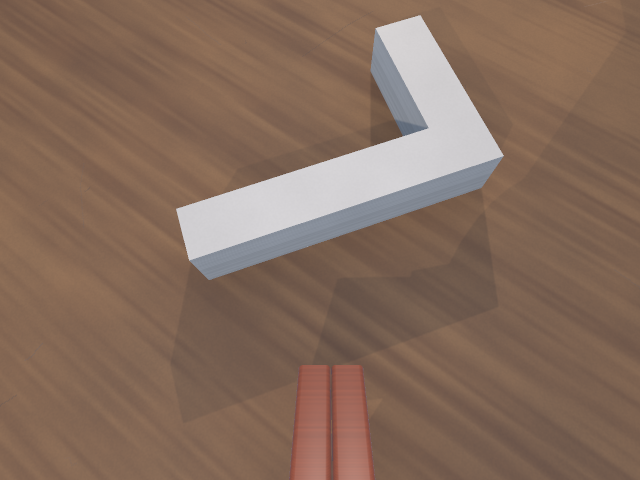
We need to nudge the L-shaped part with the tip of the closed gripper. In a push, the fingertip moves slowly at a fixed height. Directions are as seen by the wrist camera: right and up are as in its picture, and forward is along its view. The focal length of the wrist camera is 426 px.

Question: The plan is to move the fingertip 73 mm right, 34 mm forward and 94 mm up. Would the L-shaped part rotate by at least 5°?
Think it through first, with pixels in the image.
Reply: The push goes from (331, 390) to (518, 116).
In the image, it goes mostly up.
The center of mass is at (367, 161).
The push's line passes right of the center of mass.
Pushing up, right of the center of mass, turns it counterclockwise.
Answer: Yes

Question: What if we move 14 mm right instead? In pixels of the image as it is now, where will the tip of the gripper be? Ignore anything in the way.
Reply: (377, 390)

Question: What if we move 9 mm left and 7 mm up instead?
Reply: (303, 368)

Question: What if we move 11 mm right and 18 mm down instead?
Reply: (366, 448)

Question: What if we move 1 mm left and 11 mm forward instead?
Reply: (326, 379)
